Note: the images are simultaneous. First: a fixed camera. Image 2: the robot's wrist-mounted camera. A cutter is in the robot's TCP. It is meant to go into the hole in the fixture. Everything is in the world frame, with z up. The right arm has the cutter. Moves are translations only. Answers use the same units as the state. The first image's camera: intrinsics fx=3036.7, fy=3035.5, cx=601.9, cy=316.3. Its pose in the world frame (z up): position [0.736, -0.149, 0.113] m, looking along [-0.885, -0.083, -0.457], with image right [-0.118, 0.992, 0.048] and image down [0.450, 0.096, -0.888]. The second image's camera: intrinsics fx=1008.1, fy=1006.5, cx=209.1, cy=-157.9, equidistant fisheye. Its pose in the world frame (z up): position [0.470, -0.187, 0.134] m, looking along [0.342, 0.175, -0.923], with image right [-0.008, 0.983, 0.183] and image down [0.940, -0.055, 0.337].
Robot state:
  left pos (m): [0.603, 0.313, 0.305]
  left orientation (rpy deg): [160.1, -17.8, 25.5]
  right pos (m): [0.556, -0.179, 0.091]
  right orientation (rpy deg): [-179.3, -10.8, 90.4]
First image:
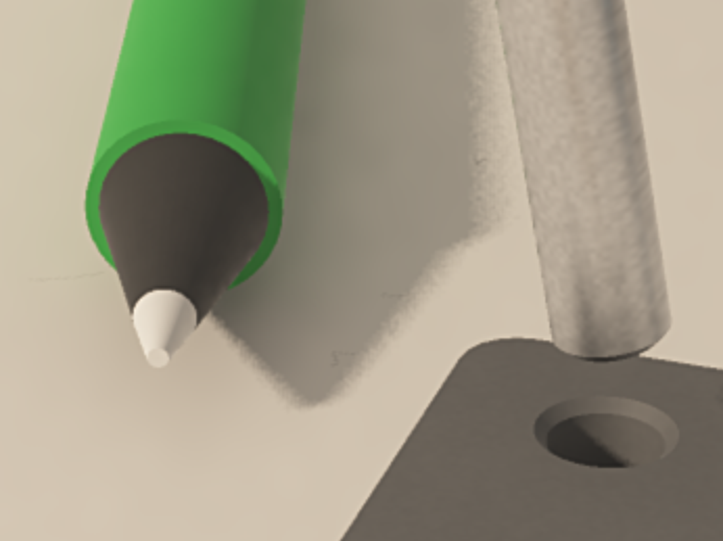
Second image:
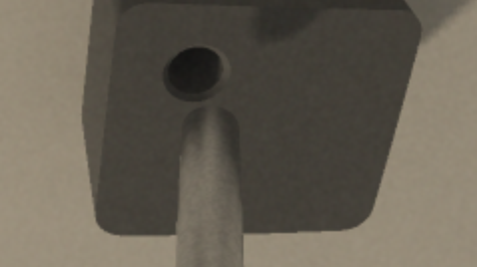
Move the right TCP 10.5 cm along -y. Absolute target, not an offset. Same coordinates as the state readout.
[0.556, -0.284, 0.091]
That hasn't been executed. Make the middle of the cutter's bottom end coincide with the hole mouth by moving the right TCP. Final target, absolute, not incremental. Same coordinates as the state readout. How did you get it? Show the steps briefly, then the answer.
Now at [0.556, -0.179, 0.091]
Move by [-0.003, 0.000, -0.009]
x: 0.556 - 0.003 = 0.553
y: -0.179 + 0.000 = -0.179
z: 0.091 - 0.009 = 0.082
=> [0.553, -0.179, 0.082]
